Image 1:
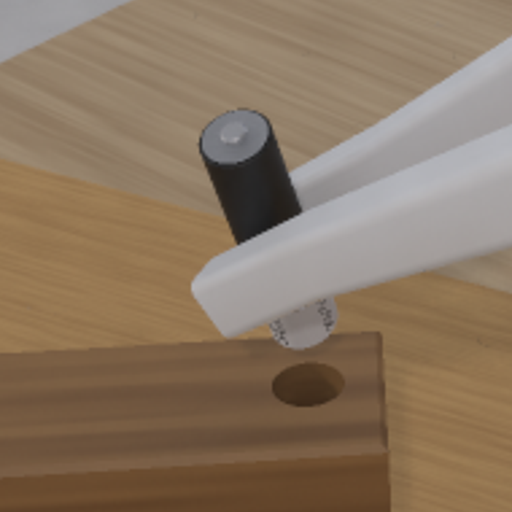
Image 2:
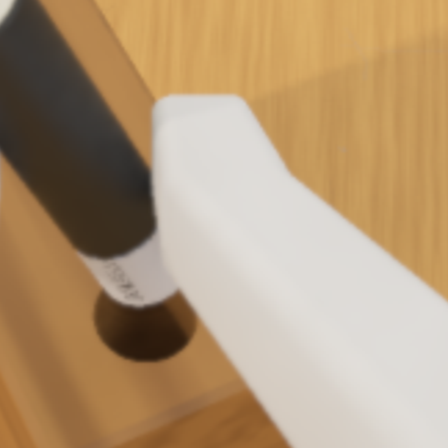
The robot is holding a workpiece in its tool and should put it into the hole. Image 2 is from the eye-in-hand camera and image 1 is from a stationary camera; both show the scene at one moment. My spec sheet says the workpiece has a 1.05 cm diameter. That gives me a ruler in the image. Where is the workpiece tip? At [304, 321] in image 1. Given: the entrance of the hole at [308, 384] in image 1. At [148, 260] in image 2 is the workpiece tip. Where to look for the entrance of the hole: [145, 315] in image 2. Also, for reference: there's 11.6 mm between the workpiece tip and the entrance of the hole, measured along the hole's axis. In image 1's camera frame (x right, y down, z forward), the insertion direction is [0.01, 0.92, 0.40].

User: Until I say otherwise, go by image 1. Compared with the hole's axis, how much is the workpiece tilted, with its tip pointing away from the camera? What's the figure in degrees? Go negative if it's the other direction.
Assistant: +19
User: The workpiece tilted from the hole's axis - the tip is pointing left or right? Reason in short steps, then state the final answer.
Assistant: Tip at [304, 321]
30 mm back along its center line: [258, 199]
If it were straight, that would be at [295, 149]
The difference has a component of 38.8 px left
At about 6.96 px/mm, that's 38.8 / 6.96 = 5.6 mm
Its upper end leans asin(5.6 / 30) = 11° that way, so its tip points right
Final answer: right
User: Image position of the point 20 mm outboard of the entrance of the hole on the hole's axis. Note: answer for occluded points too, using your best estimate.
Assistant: [302, 274]
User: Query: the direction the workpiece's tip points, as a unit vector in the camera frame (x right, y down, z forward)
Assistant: [0.15, 0.72, 0.68]
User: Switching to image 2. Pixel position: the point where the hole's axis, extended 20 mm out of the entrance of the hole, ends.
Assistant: [150, 217]
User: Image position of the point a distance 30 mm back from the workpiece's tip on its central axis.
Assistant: [31, 95]
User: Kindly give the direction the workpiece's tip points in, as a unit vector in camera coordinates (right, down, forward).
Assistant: [0.38, 0.53, 0.76]
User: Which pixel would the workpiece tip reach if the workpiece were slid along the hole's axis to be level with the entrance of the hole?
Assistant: [145, 315]
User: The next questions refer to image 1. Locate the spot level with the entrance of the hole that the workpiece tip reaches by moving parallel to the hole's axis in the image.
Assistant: [308, 384]
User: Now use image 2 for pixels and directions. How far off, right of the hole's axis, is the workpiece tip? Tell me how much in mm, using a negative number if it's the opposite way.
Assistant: 0.0
